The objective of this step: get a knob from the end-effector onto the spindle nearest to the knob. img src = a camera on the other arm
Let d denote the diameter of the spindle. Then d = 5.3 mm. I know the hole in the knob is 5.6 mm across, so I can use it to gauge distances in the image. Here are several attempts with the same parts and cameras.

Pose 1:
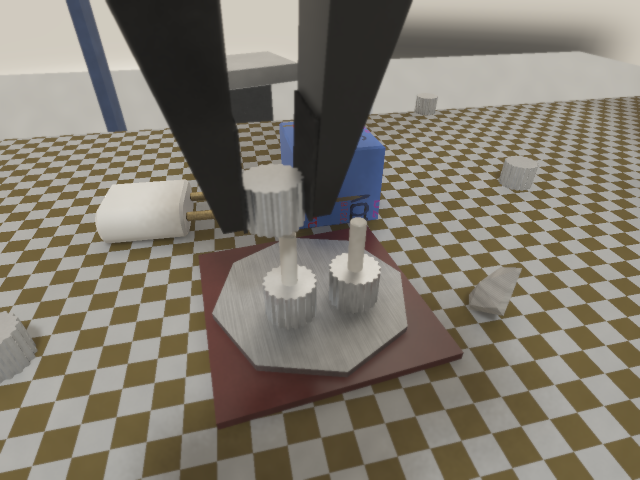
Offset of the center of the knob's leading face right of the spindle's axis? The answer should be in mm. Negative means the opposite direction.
-4

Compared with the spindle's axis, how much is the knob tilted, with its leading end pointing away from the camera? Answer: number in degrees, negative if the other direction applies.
0.1

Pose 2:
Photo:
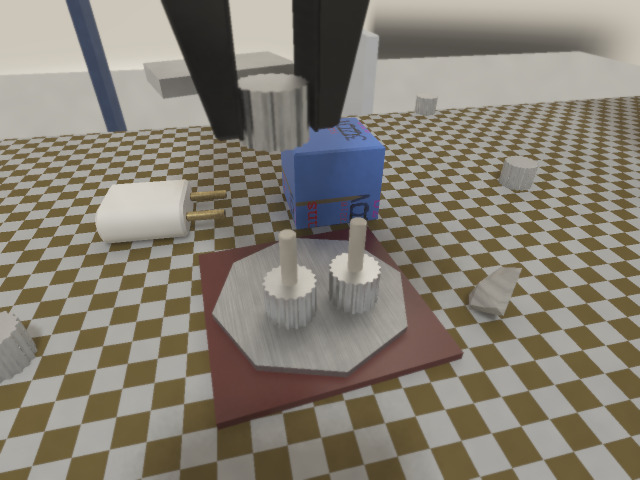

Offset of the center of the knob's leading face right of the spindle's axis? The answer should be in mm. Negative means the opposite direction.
-2

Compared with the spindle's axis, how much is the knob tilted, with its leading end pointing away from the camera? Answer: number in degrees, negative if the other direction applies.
0.0
